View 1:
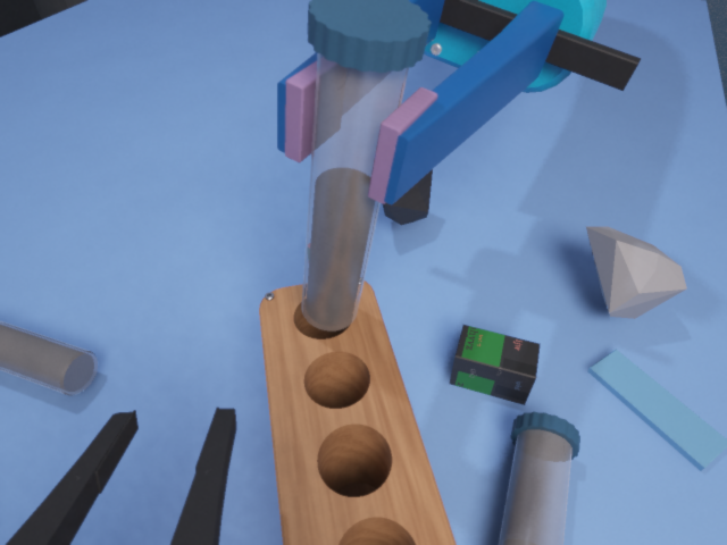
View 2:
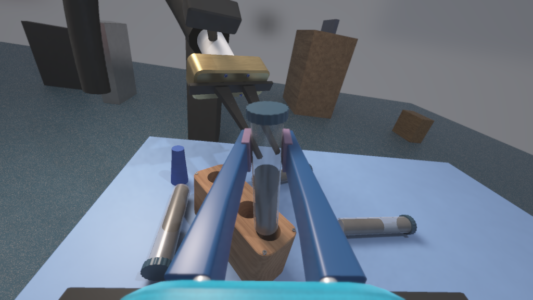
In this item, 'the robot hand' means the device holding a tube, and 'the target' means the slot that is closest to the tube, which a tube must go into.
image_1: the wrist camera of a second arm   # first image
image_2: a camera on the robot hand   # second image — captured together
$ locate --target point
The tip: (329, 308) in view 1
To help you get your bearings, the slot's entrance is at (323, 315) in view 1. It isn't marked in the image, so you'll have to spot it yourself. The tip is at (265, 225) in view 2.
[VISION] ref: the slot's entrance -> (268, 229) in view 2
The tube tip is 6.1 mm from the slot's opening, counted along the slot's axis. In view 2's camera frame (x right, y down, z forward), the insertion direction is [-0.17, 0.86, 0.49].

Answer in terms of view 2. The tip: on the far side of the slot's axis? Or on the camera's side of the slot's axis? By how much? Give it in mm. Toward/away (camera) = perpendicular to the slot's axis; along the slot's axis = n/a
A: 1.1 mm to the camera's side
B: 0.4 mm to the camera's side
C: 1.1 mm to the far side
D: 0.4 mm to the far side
A

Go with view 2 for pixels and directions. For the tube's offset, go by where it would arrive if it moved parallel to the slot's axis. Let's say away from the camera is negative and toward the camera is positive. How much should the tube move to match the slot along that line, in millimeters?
-1.1 mm

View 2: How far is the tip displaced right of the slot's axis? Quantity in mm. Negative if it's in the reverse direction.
-3.3

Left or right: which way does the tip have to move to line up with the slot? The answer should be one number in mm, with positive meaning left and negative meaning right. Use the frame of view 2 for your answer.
-3.3

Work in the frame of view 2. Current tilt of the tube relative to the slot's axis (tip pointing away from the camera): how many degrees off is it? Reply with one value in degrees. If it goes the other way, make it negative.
+3

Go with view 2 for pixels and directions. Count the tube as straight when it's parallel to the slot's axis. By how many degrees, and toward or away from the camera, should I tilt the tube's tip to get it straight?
3 degrees, toward the camera.
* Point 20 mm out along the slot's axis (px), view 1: (320, 284)
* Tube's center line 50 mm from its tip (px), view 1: (341, 224)
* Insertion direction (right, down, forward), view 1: [0.01, 0.70, 0.72]
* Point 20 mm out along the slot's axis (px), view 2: (271, 216)
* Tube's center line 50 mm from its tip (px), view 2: (266, 186)
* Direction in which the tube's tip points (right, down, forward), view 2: [-0.01, 0.86, 0.50]
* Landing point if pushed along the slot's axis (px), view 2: (264, 229)
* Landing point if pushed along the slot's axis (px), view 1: (330, 317)

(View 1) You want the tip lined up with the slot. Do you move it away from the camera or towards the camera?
Away

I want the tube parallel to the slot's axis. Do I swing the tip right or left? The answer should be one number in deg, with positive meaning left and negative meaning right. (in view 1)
-8

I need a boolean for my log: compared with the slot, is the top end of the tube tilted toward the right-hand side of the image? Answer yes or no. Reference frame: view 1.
yes
